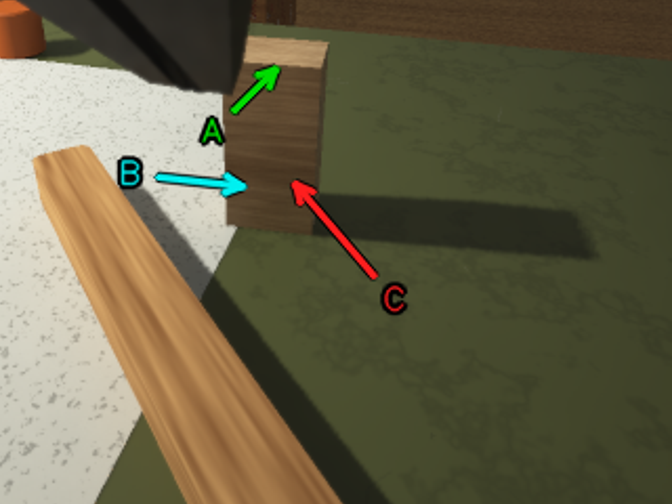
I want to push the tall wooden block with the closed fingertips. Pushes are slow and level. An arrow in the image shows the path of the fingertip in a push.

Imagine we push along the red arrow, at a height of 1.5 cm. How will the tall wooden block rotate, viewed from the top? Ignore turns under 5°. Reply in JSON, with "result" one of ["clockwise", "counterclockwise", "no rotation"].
{"result": "counterclockwise"}
